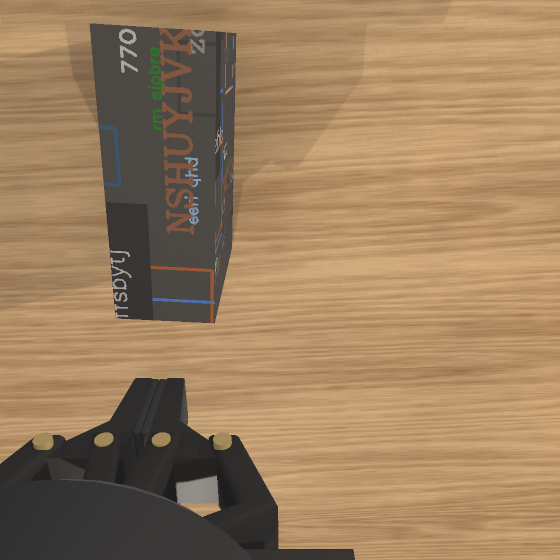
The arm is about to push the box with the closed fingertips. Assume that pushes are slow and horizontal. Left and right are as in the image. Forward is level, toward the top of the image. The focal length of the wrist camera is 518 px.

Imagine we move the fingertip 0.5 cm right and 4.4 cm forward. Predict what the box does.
It slides along with almost no turn.
